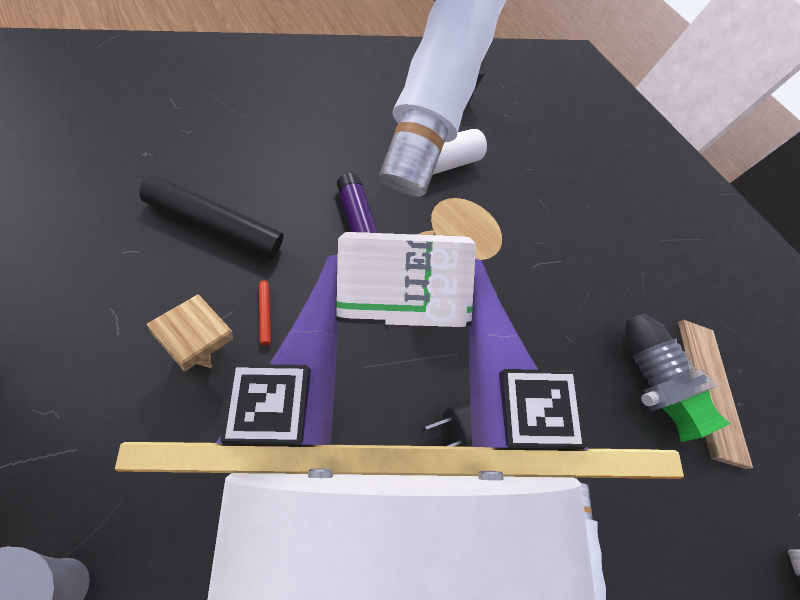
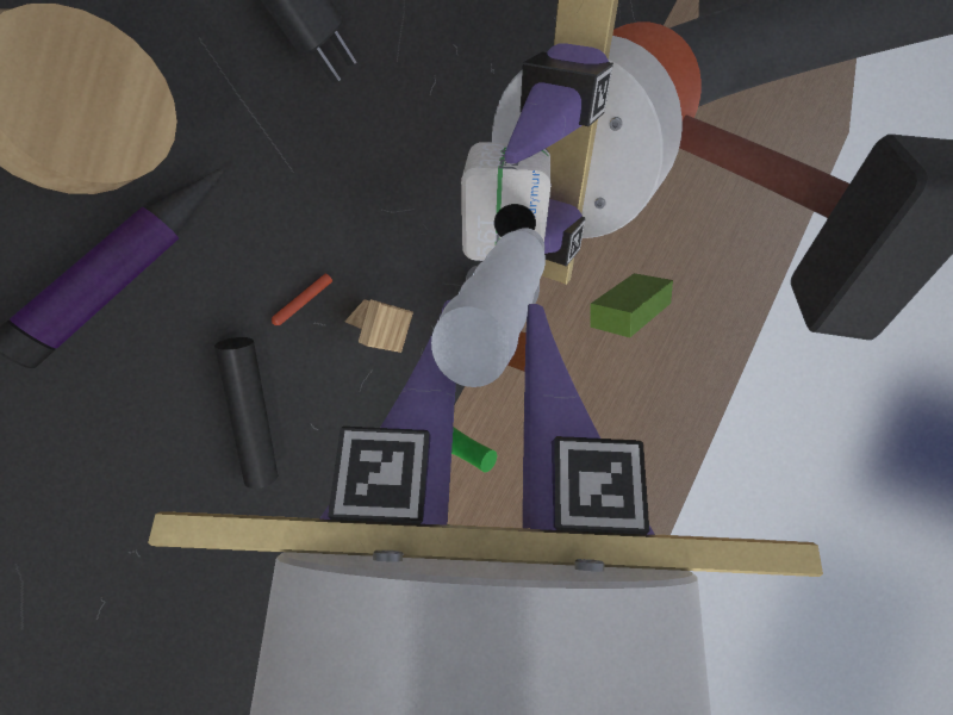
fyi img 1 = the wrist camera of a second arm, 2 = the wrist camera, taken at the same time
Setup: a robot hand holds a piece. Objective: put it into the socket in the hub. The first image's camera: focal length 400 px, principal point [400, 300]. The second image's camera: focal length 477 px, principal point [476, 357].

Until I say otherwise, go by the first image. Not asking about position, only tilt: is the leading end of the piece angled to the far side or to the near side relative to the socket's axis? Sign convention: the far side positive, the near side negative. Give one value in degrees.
-8
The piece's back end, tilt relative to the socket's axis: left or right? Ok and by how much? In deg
right, 18 deg
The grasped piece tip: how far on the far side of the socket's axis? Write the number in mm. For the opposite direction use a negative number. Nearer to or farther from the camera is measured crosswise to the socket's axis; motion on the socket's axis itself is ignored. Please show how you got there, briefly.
The first image: leading end at [401, 185], socket at [404, 236]
The second image: leading end at [525, 247], socket at [514, 223]
Let g be the gap along the axis, d the offset away from the first image's camera, and s the offset to the right in the first image
s ≈ -1.3 mm
In the first image it looks 13.3 mm out along the axis: 1.0 g - 0.06 d = 13.3
In the second image it looks 4.3 mm across the axis (right is positive): -1.0 d = 4.3
Solving: g = 13.0 mm, d = -4.3 mm
Final answer: -4.3
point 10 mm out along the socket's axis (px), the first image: [406, 200]
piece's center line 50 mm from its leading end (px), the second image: [499, 295]
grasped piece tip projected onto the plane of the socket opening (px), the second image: [526, 227]
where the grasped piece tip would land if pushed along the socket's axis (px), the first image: [399, 235]
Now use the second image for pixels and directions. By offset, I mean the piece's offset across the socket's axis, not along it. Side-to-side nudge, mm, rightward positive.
-4.3 mm
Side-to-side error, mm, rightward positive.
4.3 mm
